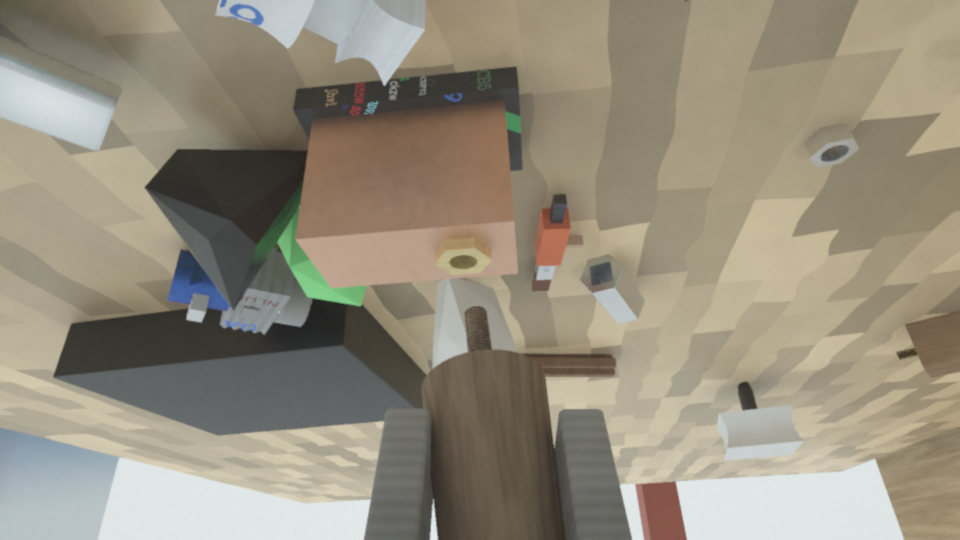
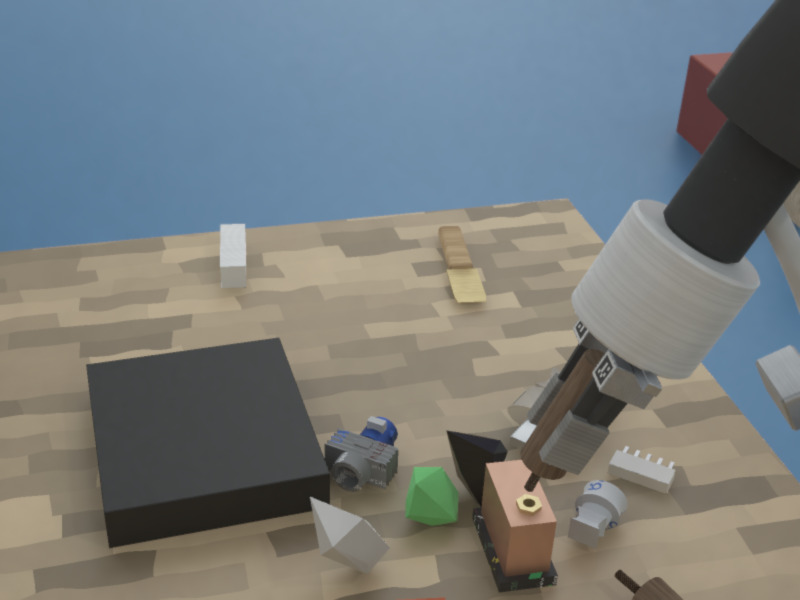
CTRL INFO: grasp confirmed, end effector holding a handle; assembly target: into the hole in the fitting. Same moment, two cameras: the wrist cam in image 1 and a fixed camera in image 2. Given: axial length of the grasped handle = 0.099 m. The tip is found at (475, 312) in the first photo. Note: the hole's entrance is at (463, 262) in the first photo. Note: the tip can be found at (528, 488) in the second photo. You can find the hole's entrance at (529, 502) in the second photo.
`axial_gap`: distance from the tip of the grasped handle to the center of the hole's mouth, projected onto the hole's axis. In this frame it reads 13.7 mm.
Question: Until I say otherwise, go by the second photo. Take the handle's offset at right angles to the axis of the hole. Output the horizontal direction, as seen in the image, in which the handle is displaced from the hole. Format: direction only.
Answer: left
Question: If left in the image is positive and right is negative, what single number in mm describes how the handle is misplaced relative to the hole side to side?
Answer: +1.4 mm
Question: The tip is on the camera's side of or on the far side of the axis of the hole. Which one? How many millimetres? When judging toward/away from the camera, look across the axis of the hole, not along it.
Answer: Camera's side, 3.3 mm
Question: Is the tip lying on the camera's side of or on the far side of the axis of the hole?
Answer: Camera's side
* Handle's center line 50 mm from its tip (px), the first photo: (498, 508)
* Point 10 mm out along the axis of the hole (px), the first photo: (464, 296)
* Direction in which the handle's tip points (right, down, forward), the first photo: [-0.09, -0.70, 0.70]
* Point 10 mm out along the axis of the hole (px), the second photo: (530, 490)
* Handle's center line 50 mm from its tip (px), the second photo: (562, 426)
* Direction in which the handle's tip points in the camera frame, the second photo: [-0.32, 0.78, 0.54]
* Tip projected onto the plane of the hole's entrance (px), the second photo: (526, 506)
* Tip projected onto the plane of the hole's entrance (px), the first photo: (473, 266)
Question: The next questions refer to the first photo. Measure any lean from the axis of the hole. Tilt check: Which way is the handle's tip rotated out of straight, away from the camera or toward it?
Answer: The tip is rotated 16.2° away from the camera.
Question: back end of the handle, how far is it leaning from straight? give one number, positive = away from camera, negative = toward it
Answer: -16.2°
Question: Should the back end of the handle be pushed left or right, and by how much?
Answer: Left, 3.3°
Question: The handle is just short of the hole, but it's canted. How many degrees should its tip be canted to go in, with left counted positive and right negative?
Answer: -3.3°
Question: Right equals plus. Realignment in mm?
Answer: -2.7 mm
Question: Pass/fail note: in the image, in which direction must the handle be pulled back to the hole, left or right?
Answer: Left
